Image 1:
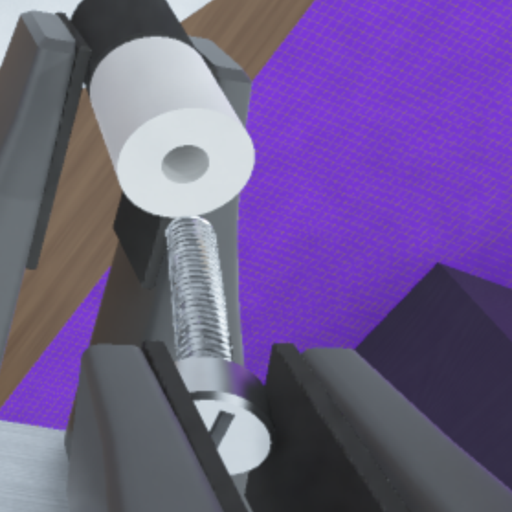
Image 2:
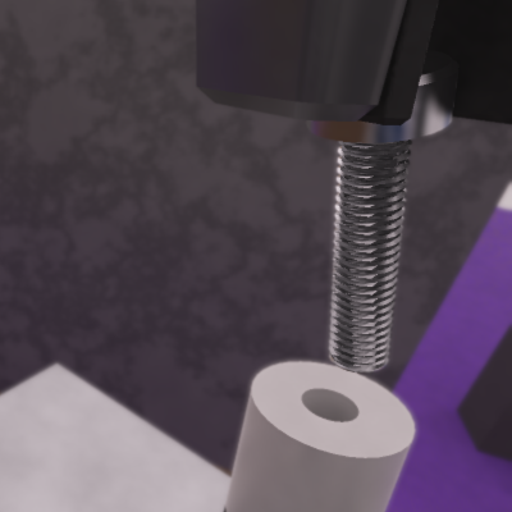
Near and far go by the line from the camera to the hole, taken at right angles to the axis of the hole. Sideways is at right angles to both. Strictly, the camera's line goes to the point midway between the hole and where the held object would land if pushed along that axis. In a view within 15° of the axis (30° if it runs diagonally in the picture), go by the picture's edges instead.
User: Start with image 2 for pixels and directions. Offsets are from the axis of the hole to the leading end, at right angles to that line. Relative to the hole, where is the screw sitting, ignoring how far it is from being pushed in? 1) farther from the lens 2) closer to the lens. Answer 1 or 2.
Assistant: 2
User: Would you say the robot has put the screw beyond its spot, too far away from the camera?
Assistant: No
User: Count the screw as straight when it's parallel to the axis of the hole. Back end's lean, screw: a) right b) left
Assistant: b
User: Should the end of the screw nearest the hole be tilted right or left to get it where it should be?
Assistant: left
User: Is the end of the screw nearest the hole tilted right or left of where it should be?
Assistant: right
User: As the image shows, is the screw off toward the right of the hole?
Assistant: Yes
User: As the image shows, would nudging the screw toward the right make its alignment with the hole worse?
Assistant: Yes
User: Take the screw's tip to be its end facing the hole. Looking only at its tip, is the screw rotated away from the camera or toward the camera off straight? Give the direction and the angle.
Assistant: Away from the camera, 8°
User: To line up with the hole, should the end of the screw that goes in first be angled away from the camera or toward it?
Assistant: toward
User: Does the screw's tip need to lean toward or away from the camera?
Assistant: It needs to lean toward the camera.
